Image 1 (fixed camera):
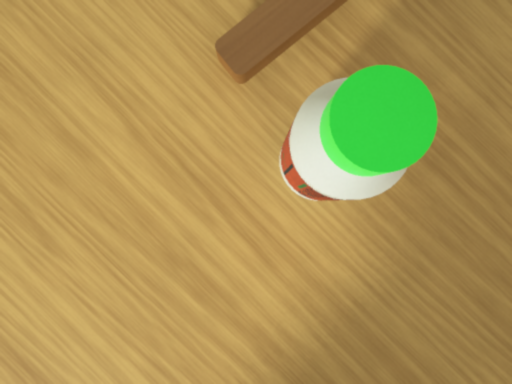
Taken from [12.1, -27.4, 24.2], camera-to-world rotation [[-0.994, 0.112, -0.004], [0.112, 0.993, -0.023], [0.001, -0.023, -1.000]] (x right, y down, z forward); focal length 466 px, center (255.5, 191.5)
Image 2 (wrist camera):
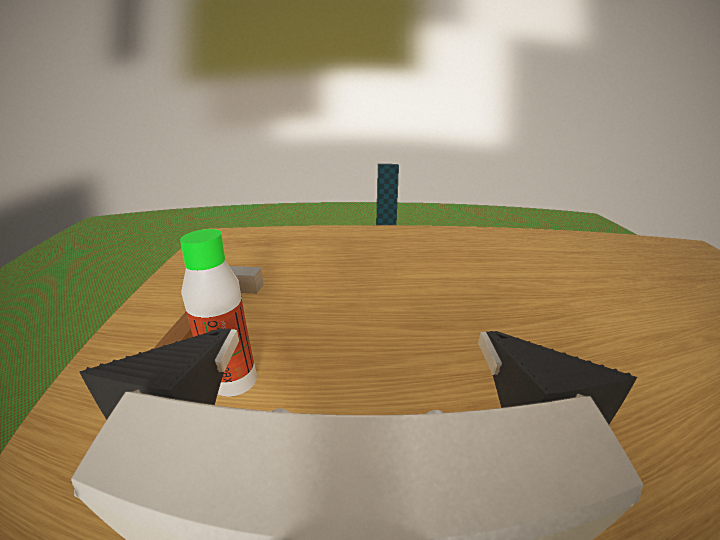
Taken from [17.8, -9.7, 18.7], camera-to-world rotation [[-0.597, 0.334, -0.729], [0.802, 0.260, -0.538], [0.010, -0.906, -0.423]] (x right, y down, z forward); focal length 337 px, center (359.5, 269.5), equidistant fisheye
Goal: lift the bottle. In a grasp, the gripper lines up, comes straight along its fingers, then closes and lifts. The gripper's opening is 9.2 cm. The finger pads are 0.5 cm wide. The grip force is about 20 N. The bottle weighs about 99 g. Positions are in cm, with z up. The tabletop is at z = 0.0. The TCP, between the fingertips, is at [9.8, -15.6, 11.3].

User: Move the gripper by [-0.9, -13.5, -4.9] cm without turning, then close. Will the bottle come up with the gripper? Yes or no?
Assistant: Yes
